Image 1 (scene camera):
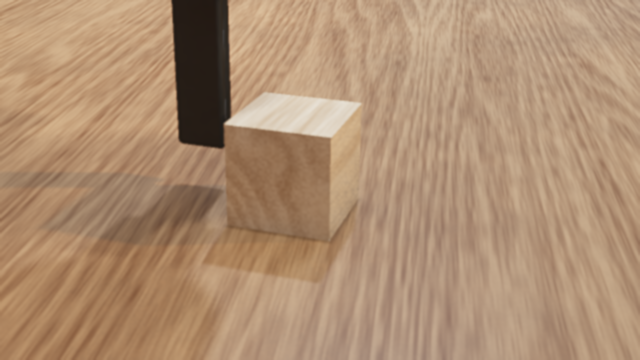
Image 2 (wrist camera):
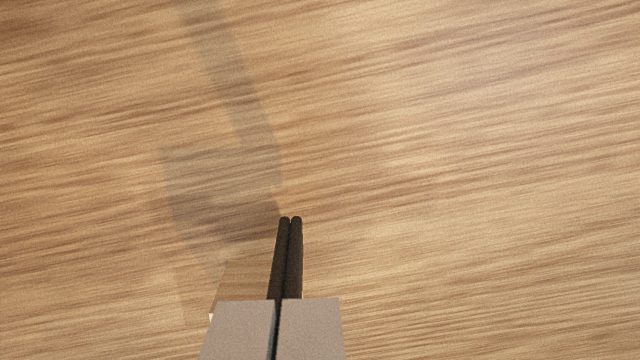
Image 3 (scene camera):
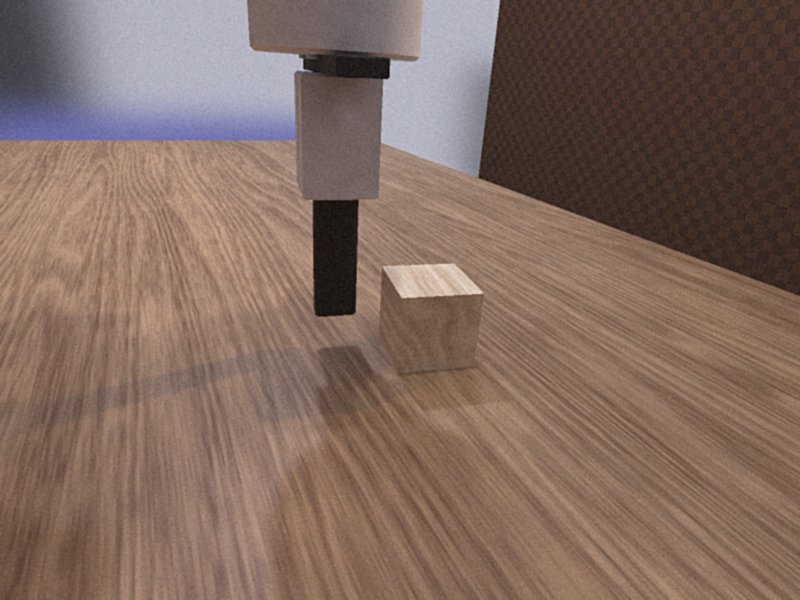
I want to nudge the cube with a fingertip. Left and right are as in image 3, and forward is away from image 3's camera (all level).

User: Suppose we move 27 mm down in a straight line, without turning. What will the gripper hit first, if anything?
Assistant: The table
